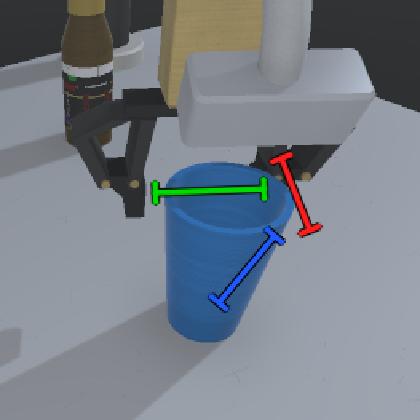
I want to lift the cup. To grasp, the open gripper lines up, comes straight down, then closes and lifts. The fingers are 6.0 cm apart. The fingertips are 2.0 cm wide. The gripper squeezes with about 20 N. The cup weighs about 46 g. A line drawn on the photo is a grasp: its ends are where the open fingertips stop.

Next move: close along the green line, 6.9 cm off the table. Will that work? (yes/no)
no
